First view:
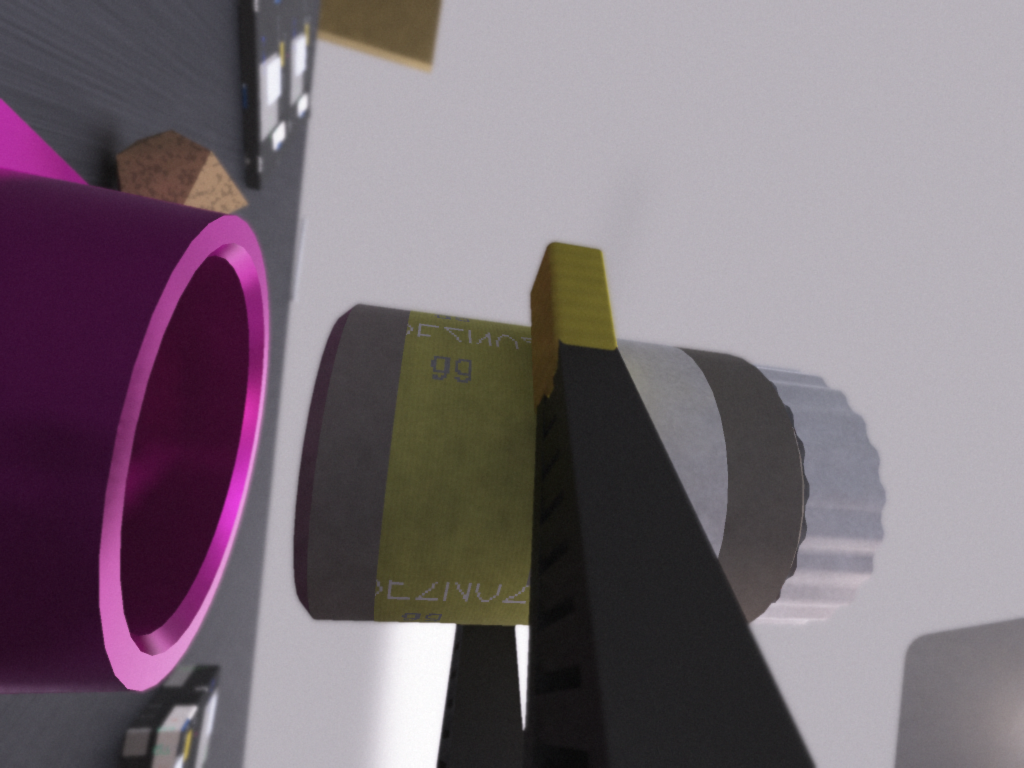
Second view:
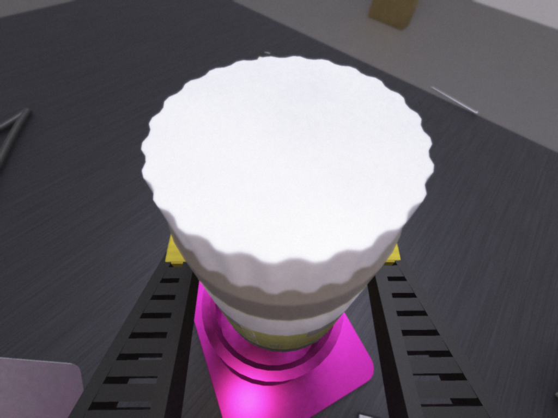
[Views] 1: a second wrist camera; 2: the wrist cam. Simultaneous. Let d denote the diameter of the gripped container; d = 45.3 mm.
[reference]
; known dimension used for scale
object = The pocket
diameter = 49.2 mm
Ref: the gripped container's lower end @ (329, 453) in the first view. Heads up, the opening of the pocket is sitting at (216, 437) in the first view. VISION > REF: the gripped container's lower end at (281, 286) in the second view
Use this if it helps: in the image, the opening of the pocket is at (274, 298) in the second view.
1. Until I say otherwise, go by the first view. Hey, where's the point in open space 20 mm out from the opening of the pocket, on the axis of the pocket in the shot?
(364, 452)

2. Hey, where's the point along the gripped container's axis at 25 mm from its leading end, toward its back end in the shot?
(494, 466)

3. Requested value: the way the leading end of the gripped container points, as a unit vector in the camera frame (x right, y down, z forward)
[-0.98, -0.11, -0.18]

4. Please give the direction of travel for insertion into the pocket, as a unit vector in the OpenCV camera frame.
[-0.95, -0.14, -0.27]

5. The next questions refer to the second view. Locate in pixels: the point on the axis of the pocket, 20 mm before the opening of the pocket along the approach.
(278, 282)

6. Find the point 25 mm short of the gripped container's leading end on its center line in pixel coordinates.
(282, 260)

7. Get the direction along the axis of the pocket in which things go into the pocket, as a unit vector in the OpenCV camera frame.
[-0.09, 0.57, 0.82]

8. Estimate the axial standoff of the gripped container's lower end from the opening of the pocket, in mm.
15.0

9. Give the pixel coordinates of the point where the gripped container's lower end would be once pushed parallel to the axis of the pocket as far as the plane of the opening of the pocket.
(278, 298)

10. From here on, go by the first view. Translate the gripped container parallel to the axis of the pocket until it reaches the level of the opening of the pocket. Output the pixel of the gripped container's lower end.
(218, 442)

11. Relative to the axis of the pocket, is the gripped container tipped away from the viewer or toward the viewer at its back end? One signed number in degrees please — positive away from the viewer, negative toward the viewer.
-5.2

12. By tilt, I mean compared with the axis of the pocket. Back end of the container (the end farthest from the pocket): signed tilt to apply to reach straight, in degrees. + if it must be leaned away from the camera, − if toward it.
5.2°

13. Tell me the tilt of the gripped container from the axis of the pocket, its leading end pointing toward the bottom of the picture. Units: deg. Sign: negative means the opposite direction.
+0.9

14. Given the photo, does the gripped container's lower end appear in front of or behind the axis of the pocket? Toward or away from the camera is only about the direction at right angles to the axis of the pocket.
behind

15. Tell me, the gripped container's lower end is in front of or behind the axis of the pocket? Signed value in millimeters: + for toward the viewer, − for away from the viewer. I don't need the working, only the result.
-1.7

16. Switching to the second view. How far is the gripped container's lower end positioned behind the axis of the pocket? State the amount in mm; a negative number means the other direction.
+0.7

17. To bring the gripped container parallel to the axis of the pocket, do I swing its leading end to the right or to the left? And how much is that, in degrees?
4.6° left

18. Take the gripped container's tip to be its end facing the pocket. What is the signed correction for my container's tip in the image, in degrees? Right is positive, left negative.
-4.6°

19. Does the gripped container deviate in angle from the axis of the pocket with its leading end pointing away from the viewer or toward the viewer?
away
